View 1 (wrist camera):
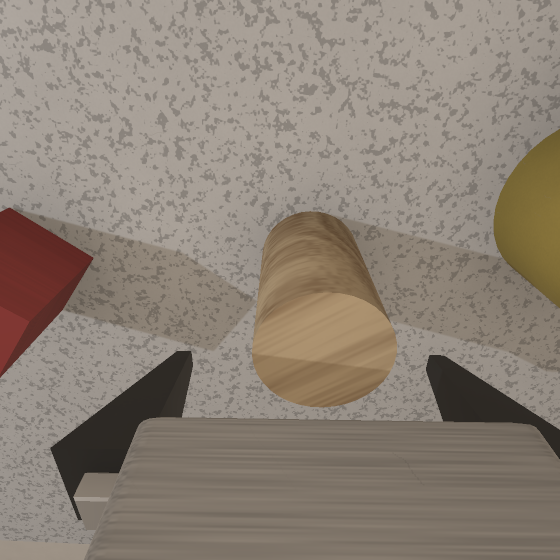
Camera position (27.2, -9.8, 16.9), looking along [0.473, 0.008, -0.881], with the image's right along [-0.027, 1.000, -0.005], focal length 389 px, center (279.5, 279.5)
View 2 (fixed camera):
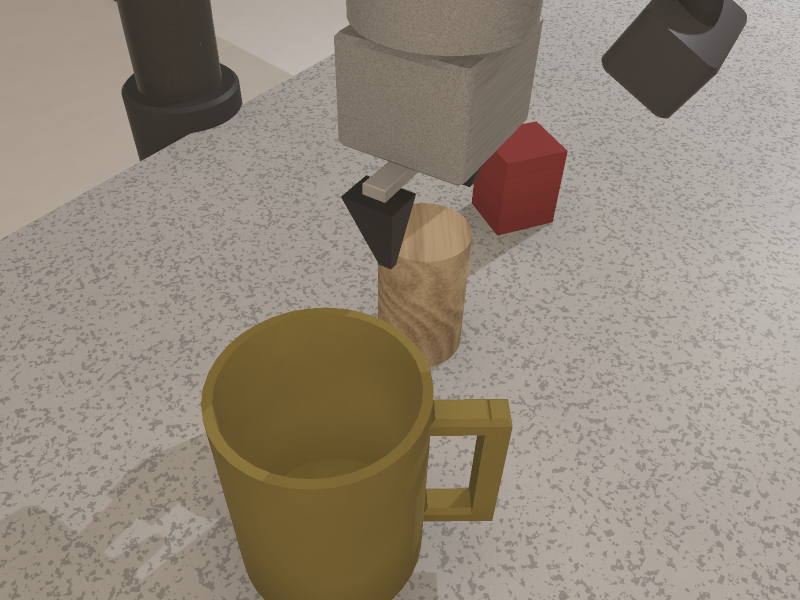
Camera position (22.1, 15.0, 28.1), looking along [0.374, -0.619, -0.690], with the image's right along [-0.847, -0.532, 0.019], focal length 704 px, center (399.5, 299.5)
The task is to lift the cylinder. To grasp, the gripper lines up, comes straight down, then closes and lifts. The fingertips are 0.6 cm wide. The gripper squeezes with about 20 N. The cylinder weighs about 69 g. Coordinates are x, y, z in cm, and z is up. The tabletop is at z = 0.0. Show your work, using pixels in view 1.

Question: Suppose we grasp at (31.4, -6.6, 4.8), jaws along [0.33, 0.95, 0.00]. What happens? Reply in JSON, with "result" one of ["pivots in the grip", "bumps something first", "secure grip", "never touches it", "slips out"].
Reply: Open fingertips: (272, 184) and (470, 258)
Their height above the table: 4.8 cm
Way in: clear.
Between the pads: nothing. They close 1.3 cm to the side of it.
Answer: {"result": "never touches it"}
